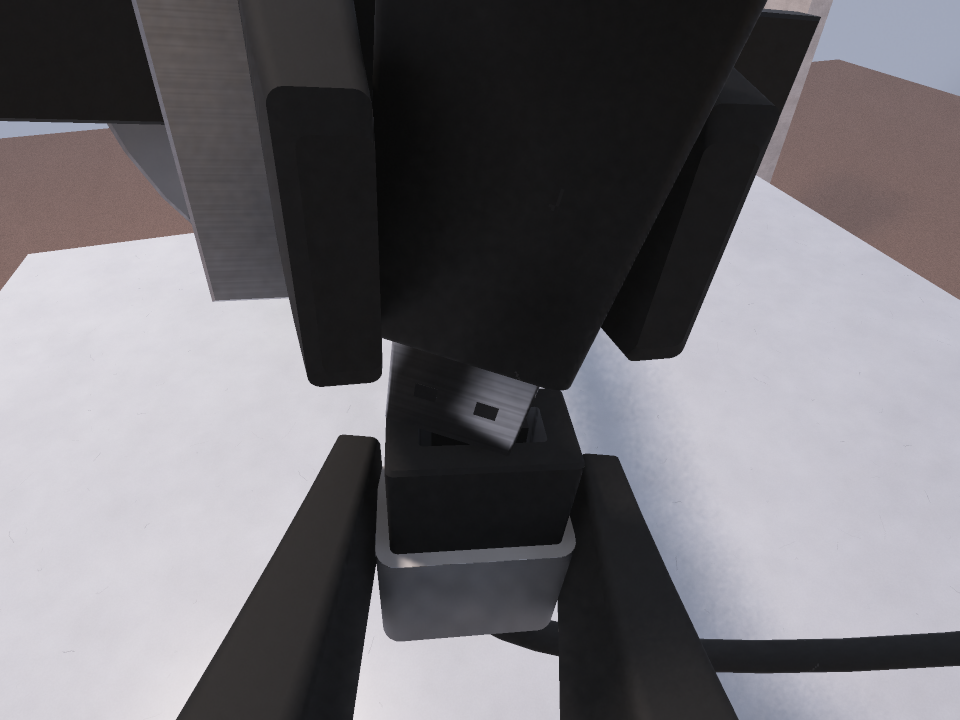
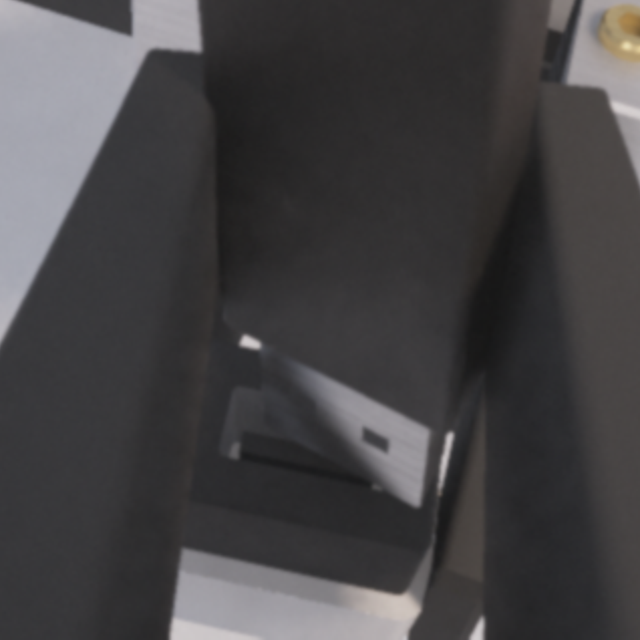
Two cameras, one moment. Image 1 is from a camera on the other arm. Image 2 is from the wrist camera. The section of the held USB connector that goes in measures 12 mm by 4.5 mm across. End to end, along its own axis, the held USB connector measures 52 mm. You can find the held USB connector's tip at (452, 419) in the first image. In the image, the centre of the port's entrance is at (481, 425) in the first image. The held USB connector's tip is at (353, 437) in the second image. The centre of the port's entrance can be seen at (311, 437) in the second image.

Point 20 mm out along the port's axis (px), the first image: (501, 236)
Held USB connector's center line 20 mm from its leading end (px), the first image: (496, 250)
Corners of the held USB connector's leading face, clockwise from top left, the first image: (400, 382), (518, 419), (509, 458), (383, 419)
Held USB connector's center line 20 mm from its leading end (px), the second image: (360, 254)
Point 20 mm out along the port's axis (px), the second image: (333, 317)
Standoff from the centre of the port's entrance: 1 mm
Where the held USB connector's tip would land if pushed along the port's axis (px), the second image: (352, 443)
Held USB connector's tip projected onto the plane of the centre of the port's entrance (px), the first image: (452, 428)

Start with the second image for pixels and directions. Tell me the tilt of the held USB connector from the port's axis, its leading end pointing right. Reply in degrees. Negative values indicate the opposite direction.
6

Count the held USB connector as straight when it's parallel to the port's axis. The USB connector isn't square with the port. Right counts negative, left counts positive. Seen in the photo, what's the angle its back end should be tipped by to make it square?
-6°

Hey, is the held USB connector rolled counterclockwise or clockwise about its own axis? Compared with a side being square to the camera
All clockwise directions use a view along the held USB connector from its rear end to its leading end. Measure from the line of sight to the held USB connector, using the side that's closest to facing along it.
Clockwise

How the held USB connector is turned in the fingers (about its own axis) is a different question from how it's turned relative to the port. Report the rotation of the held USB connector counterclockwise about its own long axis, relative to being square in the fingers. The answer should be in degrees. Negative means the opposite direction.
-25

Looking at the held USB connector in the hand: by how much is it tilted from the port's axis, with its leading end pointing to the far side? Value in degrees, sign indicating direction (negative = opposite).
-10

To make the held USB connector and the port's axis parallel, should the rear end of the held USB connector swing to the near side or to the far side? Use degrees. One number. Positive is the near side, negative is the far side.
10

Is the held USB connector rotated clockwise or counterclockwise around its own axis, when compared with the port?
Clockwise

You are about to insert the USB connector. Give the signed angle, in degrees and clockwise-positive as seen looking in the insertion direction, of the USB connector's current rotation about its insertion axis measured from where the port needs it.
+19°

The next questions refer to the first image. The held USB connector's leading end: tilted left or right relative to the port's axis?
Left

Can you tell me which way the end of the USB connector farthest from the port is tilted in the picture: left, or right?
Right
